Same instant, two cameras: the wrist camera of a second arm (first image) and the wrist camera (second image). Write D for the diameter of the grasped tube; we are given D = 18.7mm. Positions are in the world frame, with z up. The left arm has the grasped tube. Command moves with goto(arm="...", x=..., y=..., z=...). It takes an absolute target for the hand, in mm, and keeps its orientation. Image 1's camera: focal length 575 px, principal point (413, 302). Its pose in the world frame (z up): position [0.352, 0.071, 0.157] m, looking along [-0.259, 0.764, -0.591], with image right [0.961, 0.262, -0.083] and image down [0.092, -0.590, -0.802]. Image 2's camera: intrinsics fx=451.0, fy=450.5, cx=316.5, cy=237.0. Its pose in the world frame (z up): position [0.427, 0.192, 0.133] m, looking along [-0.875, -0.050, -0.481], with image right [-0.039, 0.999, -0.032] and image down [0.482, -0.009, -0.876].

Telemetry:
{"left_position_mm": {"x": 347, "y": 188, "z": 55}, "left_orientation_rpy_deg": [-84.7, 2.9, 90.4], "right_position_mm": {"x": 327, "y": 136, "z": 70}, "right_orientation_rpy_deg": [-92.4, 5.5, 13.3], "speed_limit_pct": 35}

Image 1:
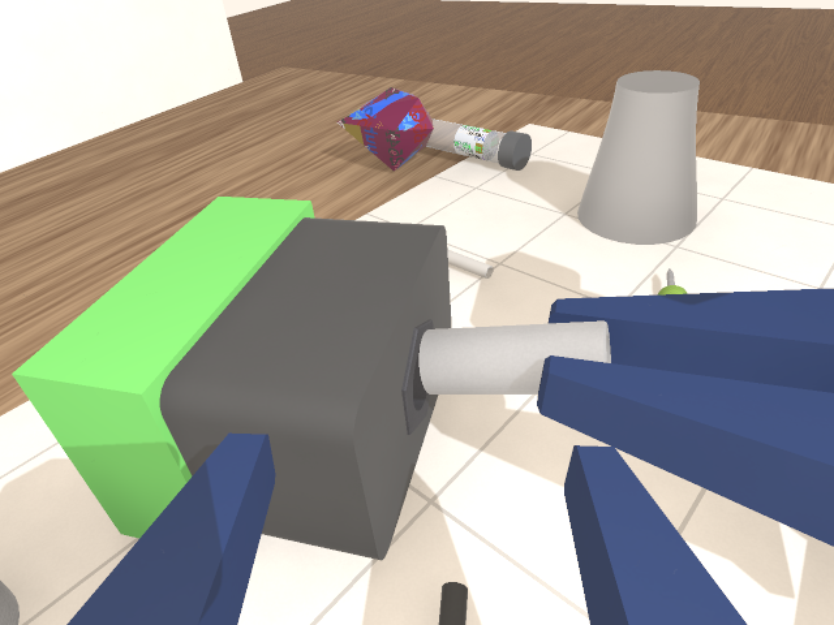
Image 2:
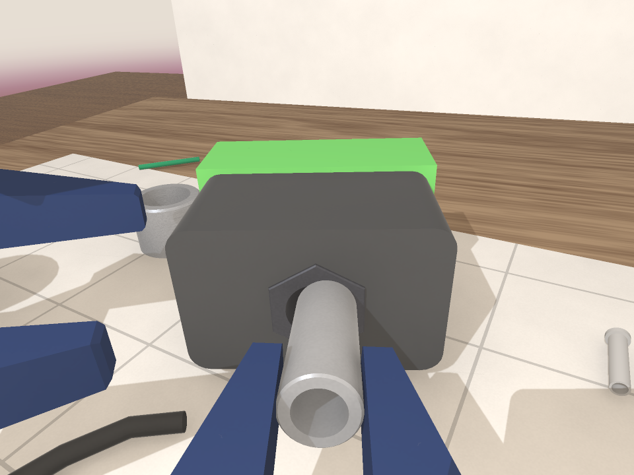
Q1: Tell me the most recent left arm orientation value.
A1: [-84.7, 2.9, 90.4]
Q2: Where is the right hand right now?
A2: {"x": 327, "y": 136, "z": 70}
